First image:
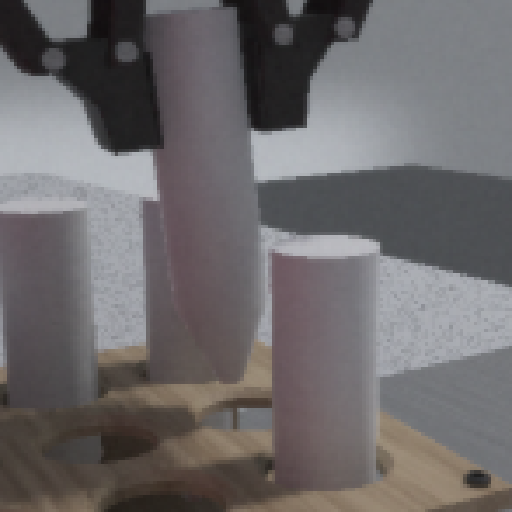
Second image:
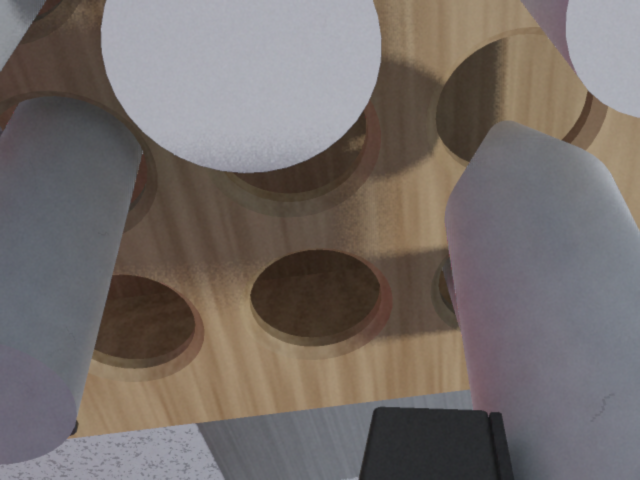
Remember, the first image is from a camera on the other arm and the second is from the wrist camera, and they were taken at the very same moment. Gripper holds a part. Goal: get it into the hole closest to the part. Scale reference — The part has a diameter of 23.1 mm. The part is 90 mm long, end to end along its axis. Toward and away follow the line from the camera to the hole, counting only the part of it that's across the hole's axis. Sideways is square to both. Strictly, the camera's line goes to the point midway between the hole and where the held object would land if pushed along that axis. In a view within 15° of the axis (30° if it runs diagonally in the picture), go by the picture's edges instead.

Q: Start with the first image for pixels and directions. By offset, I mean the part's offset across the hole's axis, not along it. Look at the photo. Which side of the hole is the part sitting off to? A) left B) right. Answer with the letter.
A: A

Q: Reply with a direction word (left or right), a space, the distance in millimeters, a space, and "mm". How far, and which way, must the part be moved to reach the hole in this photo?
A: right 4 mm

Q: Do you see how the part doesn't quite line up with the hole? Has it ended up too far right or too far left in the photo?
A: It's ended up too far left.

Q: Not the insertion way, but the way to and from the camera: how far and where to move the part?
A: 1 mm farther from the camera

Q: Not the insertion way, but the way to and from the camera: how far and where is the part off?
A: 1 mm too close to the camera

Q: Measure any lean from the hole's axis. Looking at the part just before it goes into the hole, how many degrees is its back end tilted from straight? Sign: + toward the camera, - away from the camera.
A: +2°

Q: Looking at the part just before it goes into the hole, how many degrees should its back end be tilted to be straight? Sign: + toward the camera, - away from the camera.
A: -2°

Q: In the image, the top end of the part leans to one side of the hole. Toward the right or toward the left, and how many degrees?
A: Toward the left, 6°

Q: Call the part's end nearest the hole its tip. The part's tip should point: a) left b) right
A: a
